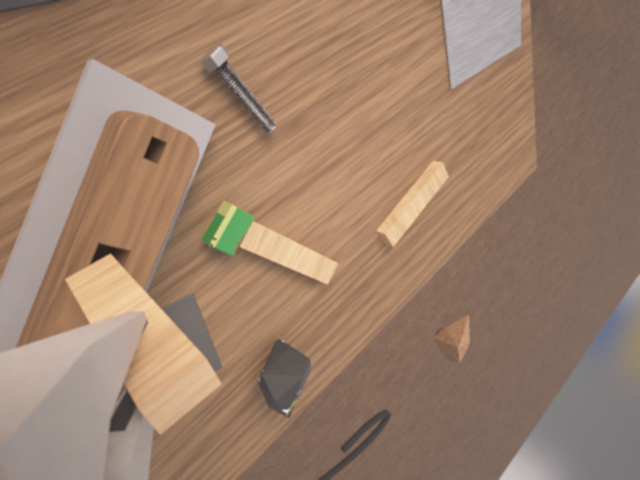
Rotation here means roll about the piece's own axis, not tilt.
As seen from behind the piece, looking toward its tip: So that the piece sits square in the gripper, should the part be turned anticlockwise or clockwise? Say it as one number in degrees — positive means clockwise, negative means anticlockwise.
17
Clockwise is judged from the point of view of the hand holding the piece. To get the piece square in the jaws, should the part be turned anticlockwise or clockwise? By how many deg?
Clockwise, 17°
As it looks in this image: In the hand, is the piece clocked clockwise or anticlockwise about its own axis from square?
Anticlockwise
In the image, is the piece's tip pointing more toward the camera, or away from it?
Away
